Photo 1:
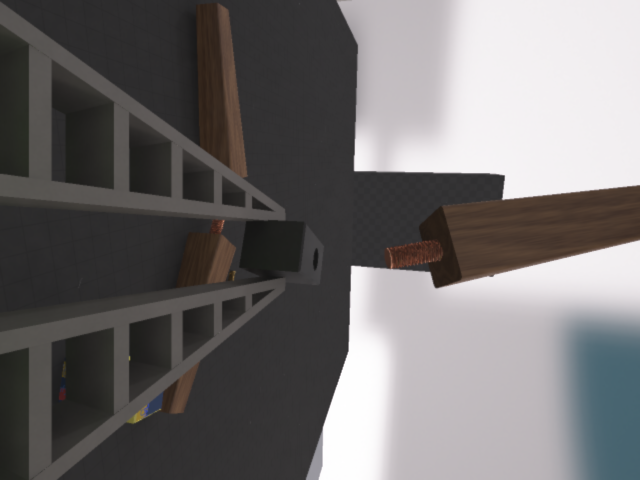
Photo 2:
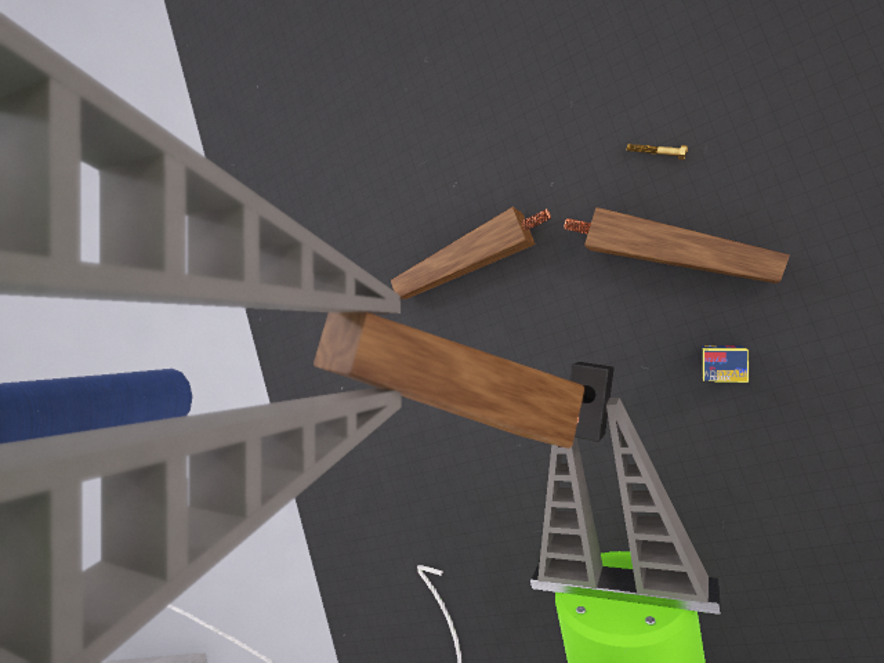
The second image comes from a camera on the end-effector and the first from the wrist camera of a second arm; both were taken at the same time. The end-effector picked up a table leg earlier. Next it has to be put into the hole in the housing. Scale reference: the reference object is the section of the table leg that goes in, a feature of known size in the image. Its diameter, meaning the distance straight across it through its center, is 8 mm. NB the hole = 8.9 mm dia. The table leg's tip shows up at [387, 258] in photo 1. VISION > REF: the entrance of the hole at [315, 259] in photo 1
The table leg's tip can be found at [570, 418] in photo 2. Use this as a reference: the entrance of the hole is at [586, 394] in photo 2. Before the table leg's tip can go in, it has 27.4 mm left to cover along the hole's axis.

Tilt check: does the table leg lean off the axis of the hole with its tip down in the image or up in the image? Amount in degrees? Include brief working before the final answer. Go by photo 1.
Tip at [387, 258]
50 mm back along its center line: [519, 235]
If it were straight, that would be at [543, 269]
The difference has a component of 34.6 px up in the image
At about 2.89 px/mm, that's 34.6 / 2.89 = 12.0 mm
Its rear end leans asin(12.0 / 50) = 14° that way, so its tip points down in the image
Answer: down, 14 deg
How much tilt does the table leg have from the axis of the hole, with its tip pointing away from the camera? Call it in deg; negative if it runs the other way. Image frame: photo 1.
-17
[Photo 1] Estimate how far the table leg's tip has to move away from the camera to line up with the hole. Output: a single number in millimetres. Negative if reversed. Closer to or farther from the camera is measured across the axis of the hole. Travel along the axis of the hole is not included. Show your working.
Tip at [387, 258], hole at [315, 259]
Gap along the axis ≈ 27.4 mm
Pushed straight in, it lands at [311, 253]
Its miss has a component of 4.3 px closer to the camera
Scale that way ≈ 0.58 px/mm
Offset = 4.3 / 0.58 = 7.4 mm
Answer: 7.4
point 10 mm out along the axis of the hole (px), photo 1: [341, 261]
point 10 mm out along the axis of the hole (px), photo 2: [582, 396]
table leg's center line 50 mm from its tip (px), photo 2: [508, 396]
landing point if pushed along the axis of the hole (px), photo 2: [582, 409]
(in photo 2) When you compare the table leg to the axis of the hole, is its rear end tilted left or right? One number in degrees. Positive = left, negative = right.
15
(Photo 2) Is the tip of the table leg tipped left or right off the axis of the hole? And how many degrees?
right, 15 deg
